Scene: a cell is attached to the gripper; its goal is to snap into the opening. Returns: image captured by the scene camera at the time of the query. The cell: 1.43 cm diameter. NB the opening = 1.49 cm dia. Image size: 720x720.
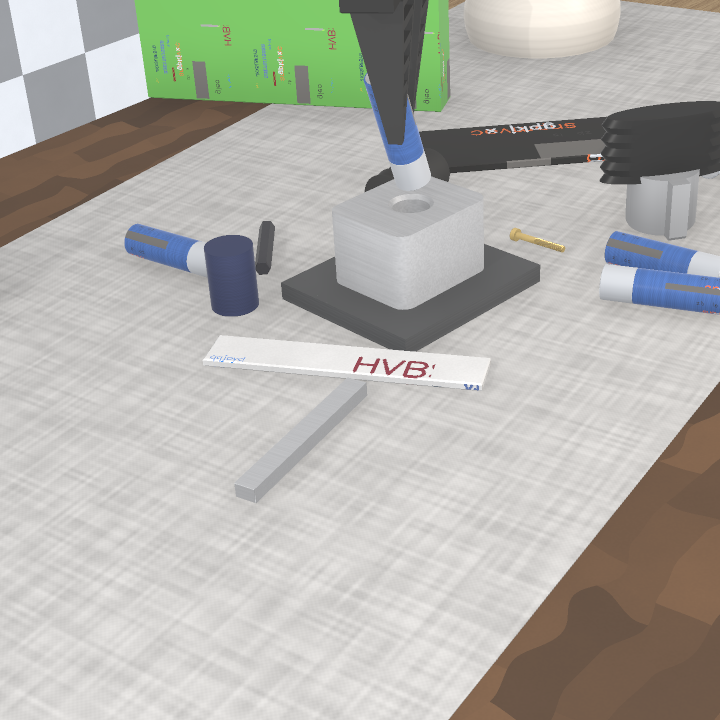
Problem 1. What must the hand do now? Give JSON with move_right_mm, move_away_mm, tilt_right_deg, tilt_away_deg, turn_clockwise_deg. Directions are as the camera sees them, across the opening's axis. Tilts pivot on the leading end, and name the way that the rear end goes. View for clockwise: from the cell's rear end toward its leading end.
{"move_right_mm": -1.4, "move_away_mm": -1.3, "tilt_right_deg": 12, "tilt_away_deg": 14, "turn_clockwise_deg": 0}
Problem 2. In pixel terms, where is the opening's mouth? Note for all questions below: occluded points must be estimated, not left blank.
(411, 203)
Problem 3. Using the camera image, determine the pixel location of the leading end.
(413, 179)
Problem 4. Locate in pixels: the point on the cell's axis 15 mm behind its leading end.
(404, 149)
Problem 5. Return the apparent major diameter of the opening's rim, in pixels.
37 px
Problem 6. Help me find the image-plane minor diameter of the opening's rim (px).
16 px
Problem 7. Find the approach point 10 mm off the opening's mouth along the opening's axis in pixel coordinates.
(410, 180)
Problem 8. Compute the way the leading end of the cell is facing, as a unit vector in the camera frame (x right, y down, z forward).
[0.27, 0.69, 0.68]
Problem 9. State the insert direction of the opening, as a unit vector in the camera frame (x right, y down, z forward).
[0.06, 0.85, 0.52]
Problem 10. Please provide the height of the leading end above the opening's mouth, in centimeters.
0.94 cm
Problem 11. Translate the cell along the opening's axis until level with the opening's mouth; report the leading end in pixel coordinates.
(414, 201)
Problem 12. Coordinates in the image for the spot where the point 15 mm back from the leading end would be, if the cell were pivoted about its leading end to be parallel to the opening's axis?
(412, 144)
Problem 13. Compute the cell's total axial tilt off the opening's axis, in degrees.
18°
